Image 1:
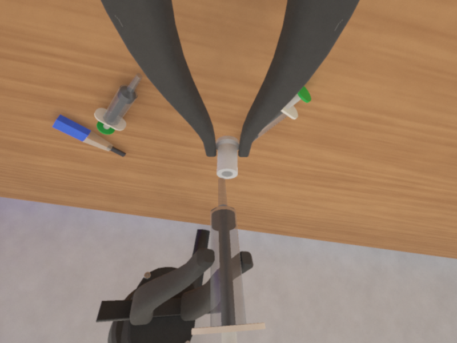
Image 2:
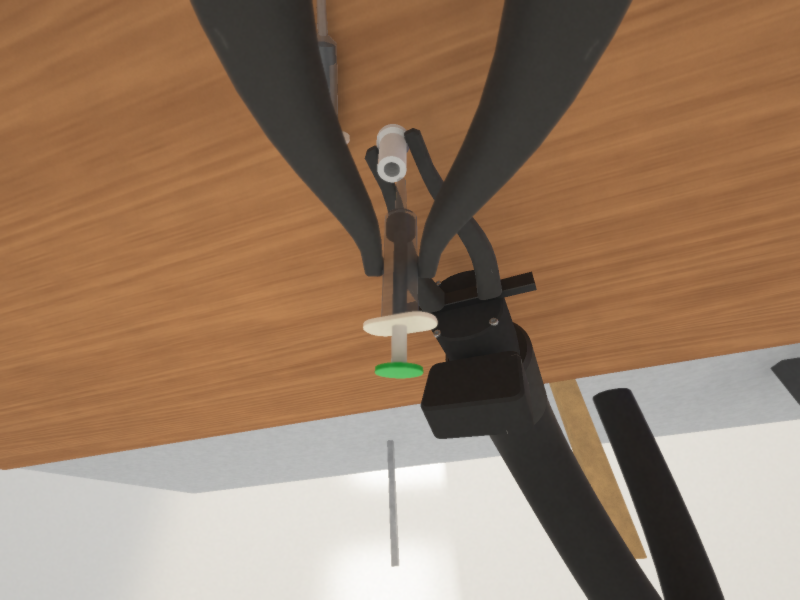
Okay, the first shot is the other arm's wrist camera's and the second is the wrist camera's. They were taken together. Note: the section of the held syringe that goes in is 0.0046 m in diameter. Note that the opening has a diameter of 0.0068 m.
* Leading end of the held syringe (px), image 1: (221, 179)
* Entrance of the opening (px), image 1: (227, 174)
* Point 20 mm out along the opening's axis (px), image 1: (226, 207)
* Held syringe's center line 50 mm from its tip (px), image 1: (226, 285)
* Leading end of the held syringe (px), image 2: (401, 180)
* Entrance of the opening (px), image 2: (391, 169)
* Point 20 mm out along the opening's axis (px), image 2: (390, 201)
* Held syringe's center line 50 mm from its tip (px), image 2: (400, 290)
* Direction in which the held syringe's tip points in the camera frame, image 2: [0.01, -0.90, 0.43]
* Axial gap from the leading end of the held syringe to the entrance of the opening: 0.52 cm
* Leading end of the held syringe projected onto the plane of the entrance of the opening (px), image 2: (401, 173)
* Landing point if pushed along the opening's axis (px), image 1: (221, 171)
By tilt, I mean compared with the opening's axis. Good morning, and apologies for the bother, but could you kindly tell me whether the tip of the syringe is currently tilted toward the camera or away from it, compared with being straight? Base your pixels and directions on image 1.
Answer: Away
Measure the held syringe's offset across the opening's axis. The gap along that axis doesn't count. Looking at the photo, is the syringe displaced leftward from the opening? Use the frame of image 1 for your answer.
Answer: Yes
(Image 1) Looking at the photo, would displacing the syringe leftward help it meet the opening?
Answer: No
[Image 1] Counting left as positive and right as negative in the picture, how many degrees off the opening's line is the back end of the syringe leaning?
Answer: -4°
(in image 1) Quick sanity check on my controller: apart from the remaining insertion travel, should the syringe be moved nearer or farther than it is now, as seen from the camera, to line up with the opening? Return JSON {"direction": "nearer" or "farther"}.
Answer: {"direction": "farther"}
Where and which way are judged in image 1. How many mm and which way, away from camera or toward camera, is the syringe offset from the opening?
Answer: 3.1 mm toward the camera.
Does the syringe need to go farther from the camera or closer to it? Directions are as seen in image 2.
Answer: Closer to the camera, by 1.4 mm.
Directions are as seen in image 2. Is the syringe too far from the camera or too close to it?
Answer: Too far from the camera, by 1.4 mm.
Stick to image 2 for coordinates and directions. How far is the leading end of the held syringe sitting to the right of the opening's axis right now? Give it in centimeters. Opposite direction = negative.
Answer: 0.41
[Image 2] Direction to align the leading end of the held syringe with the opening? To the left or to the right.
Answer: Left
